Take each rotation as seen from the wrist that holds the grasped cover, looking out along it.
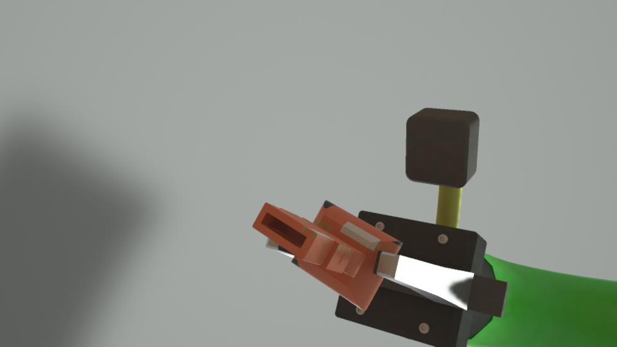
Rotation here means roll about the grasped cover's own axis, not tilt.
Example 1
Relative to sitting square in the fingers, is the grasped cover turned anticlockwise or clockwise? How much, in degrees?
17° anticlockwise
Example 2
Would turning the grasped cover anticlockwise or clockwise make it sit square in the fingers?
Clockwise
